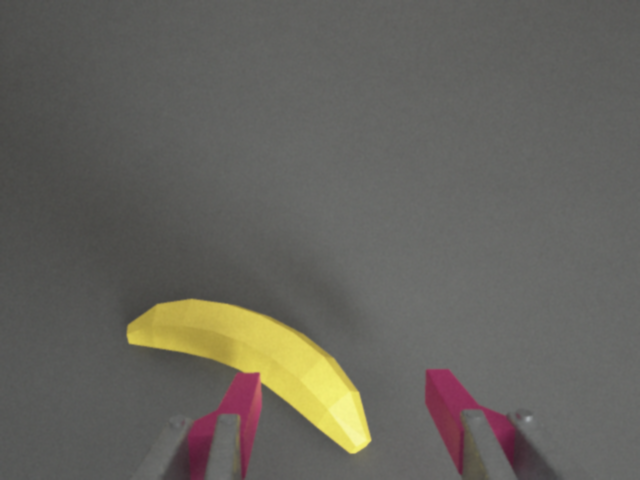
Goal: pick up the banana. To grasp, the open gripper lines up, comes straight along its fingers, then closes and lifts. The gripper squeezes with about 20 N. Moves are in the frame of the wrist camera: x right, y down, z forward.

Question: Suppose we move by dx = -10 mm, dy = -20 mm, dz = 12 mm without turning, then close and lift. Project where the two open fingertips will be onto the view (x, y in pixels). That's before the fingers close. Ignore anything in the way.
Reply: (240, 331) and (393, 329)

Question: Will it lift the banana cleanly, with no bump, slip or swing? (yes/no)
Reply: no
